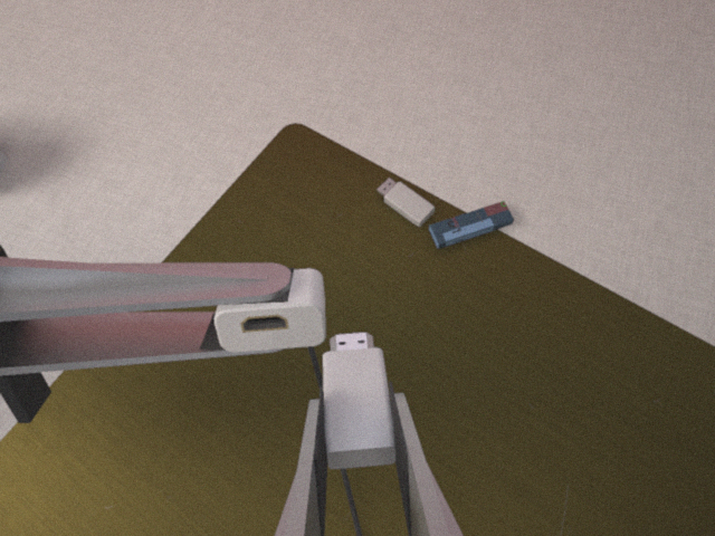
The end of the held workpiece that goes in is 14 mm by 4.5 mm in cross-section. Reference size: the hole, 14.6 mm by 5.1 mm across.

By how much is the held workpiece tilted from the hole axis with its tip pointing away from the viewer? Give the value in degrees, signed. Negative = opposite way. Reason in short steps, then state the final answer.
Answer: If it were straight, the held workpiece would be seen about 41° from end-on
It's seen about 46° from end-on
Its rear end leans 46 - 41 = 5° away from the viewer, so its tip points toward the viewer
Final answer: -5

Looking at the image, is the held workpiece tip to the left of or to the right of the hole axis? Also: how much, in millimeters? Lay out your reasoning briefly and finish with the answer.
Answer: Tip at (351, 338), hole at (264, 323)
Gap along the axis ≈ 9.3 mm
Pushed straight in, it lands at (349, 320)
Its miss has a component of 85.2 px to the right
Scale that way ≈ 2.9 px/mm
Offset = 85.2 / 2.9 = 29.4 mm
Final answer: 29.4 mm right

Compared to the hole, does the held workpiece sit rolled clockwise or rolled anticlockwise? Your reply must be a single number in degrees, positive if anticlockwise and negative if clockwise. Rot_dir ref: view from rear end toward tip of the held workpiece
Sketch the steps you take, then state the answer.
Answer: Across its tip, its midline runs from (330, 339) to (372, 336)
Matched to the hole, that would run from (330, 339) to (372, 336)
So it's rolled about 0°
Final answer: 0
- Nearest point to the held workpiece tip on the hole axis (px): (261, 341)
